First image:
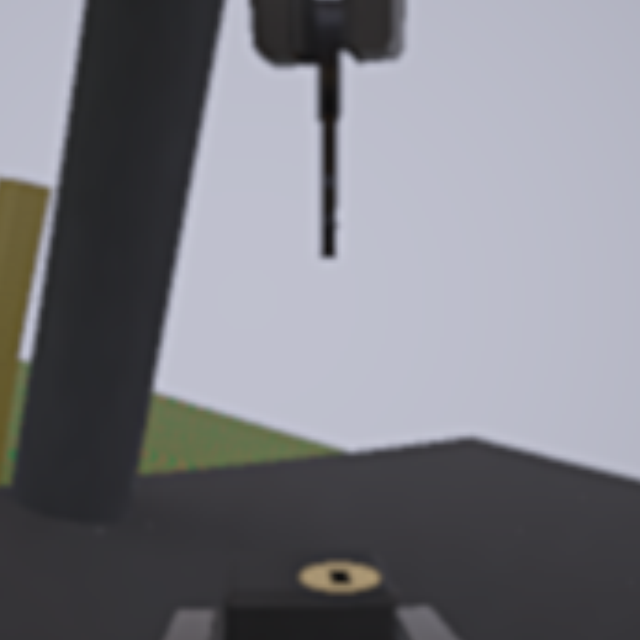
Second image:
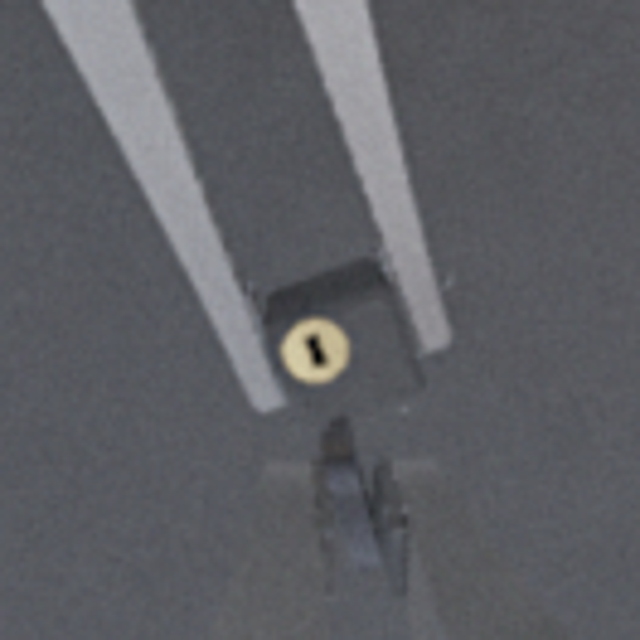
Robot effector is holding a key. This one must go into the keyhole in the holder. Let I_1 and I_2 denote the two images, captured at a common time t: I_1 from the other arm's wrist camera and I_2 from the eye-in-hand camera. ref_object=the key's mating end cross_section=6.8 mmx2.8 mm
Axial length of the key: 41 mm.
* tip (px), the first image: (328, 259)
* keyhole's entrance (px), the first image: (340, 576)
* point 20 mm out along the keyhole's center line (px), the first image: (342, 456)
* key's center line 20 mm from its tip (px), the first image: (328, 131)
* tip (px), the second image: (342, 426)
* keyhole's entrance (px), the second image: (315, 351)
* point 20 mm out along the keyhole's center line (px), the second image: (319, 377)
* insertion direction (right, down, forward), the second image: [0.00, 0.03, 1.00]
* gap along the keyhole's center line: 50.8 mm
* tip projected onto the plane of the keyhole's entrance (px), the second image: (328, 350)
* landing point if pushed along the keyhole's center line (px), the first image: (324, 575)
